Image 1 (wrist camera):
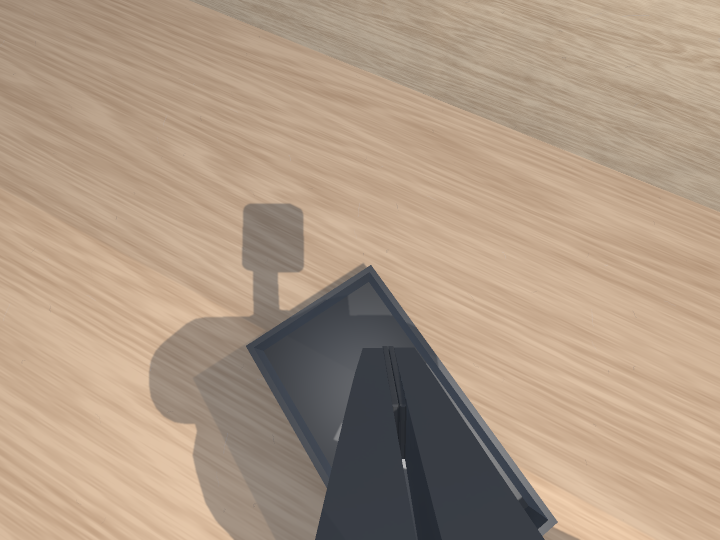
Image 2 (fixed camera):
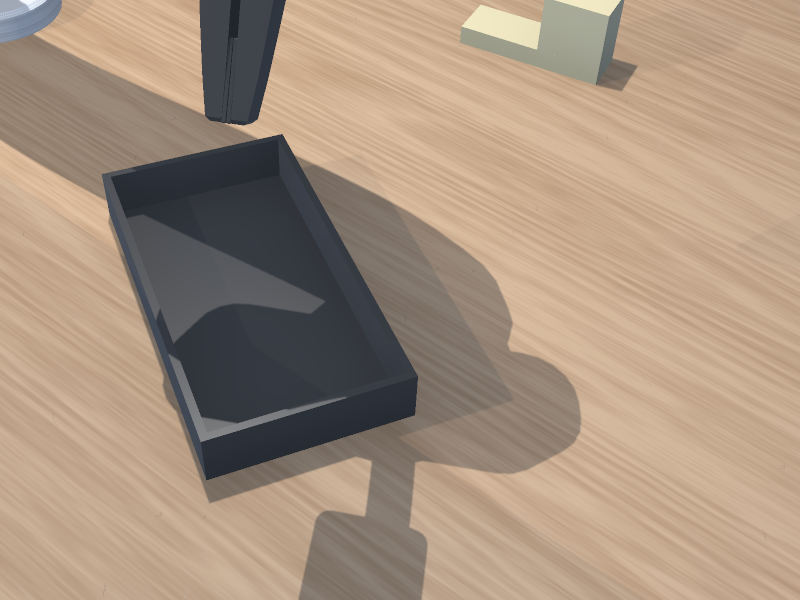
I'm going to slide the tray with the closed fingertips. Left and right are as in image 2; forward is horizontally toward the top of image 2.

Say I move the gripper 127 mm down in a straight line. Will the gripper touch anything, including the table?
No
